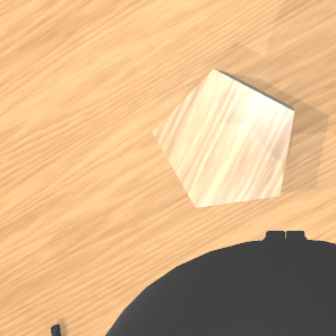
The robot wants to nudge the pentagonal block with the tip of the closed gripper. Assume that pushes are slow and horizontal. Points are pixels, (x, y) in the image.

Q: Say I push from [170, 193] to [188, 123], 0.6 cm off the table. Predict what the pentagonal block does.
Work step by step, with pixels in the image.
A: In the image, it goes mostly up.
The center of mass is at [232, 139]. Projected to the push's height, it's at [236, 135].
The push's line passes left of the center of mass.
Pushing up, left of the center of mass, turns it clockwise.
Answer: It slides, and turns clockwise by about 30° (seen from above).
